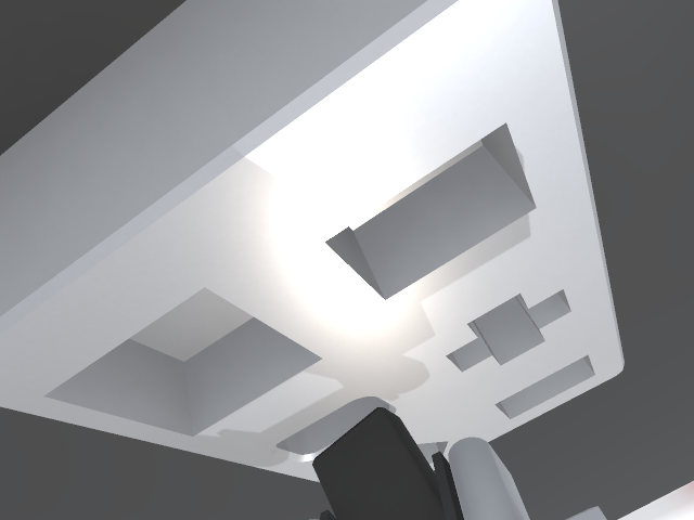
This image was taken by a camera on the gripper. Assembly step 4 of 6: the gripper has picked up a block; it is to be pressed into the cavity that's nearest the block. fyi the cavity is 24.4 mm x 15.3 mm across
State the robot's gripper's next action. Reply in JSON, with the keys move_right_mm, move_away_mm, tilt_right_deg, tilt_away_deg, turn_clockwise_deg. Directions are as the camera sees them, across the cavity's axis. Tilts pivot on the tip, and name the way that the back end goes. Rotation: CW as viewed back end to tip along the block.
{"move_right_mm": -3.6, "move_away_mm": 0.8, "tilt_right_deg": -9, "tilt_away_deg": 5, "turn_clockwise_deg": -1}
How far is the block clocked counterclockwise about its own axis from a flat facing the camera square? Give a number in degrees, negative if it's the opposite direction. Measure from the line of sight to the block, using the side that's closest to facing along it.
18
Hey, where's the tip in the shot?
[355, 437]
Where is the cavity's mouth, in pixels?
[335, 431]
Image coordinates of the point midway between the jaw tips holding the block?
[400, 508]
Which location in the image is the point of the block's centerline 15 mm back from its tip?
[390, 502]
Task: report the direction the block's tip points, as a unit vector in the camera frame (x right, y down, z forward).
[-0.44, -0.60, 0.67]
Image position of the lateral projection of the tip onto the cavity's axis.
[339, 444]
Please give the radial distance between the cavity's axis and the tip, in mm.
3.7 mm
